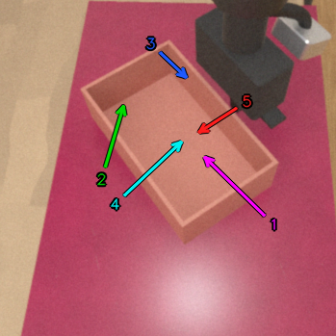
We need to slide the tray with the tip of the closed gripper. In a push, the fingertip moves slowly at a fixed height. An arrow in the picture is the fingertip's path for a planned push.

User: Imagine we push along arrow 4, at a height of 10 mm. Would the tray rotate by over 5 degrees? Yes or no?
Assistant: No
